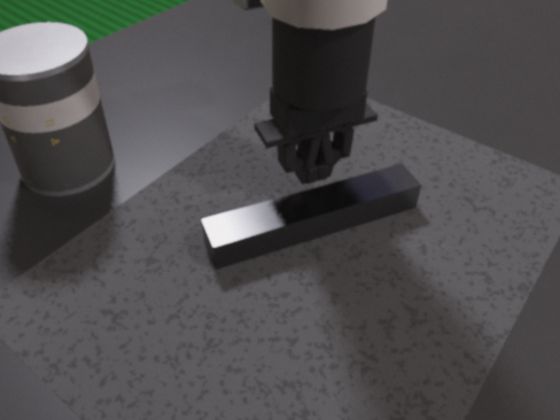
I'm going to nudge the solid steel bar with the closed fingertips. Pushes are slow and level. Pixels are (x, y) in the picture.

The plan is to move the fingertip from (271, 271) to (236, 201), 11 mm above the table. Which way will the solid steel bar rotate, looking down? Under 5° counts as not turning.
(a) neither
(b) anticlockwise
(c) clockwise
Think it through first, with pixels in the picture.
In the picture, it goes mostly up.
The center of mass is at (314, 213).
The push's line passes left of the center of mass.
Pushing up, left of the center of mass, turns it clockwise.
Answer: c
